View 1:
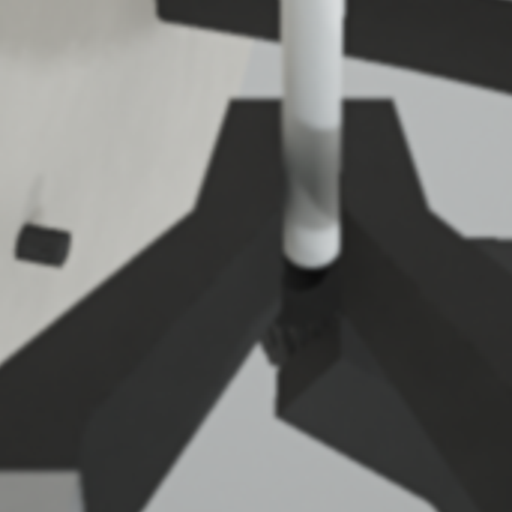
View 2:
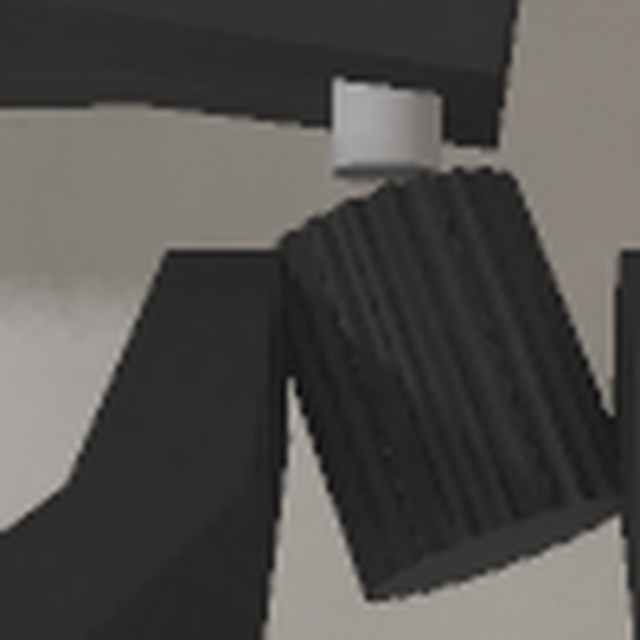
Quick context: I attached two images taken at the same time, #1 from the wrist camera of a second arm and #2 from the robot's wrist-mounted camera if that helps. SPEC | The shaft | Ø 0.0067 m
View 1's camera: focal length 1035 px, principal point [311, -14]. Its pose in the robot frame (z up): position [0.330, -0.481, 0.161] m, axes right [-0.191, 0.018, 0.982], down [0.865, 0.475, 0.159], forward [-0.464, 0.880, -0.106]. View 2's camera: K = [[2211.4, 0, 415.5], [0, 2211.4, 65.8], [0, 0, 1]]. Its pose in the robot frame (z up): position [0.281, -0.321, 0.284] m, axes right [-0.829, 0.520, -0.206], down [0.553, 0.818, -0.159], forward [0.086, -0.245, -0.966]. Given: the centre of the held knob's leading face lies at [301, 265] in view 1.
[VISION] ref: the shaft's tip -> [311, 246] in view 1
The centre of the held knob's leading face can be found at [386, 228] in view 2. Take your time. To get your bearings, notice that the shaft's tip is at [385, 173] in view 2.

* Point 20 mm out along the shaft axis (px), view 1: [311, 355]
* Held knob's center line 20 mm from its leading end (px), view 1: [317, 325]
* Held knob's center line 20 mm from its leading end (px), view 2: [499, 538]
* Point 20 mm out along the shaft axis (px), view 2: [383, 505]
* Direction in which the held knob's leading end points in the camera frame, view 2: [-0.34, -0.88, 0.34]
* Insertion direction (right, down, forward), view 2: [0.00, -0.97, 0.25]
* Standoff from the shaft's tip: 3.2 mm
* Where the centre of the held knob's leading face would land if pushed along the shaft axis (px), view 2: [386, 177]
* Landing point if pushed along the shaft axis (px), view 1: [301, 246]
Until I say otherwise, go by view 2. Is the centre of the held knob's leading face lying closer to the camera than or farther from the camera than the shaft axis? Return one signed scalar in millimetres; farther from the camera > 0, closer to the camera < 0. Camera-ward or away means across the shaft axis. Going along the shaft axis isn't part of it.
1.2
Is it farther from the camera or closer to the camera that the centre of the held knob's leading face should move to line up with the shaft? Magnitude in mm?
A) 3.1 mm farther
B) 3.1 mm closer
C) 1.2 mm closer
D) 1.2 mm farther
C
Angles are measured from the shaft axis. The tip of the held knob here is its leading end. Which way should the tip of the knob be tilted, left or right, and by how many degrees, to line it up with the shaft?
Right, 20 degrees
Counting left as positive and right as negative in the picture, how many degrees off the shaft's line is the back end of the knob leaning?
-20°
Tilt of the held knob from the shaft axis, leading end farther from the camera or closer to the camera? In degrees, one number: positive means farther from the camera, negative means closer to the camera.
7
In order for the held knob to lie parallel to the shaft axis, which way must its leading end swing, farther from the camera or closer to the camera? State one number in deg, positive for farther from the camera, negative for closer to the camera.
-7
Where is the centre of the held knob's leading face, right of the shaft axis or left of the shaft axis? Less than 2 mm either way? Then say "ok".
ok
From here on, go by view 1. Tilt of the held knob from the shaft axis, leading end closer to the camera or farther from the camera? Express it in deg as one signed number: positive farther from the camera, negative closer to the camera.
-20
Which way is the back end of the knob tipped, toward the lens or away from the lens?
Away from the lens
